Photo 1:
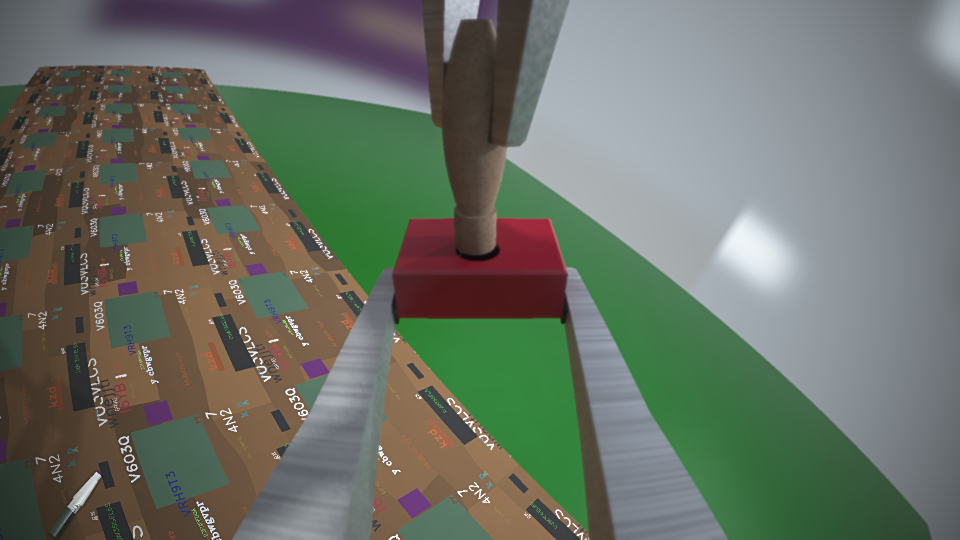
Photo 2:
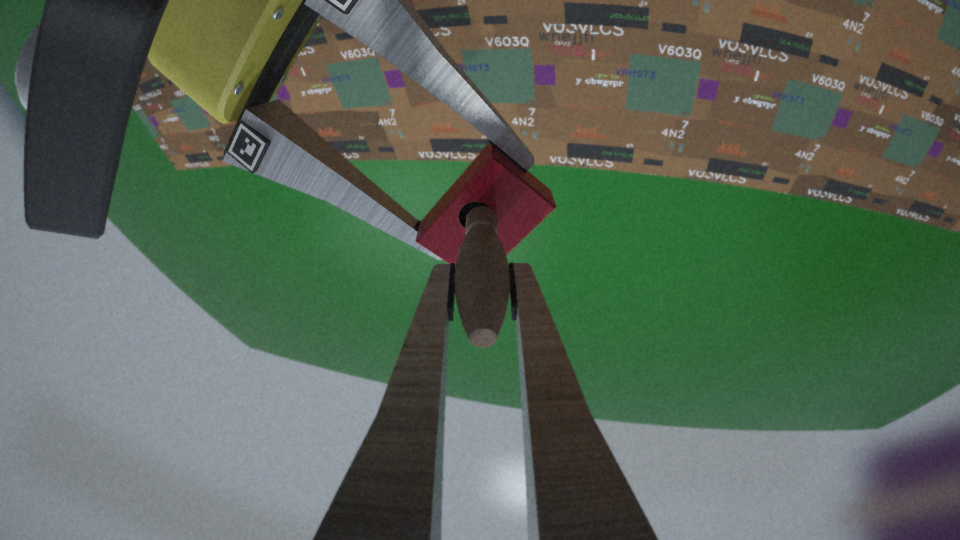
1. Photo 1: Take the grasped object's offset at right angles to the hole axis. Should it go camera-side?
Yes.
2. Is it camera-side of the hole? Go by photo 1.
No.
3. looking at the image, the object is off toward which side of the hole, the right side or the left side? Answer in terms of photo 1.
the left side
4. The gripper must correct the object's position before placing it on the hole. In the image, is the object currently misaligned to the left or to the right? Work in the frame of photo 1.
To the left
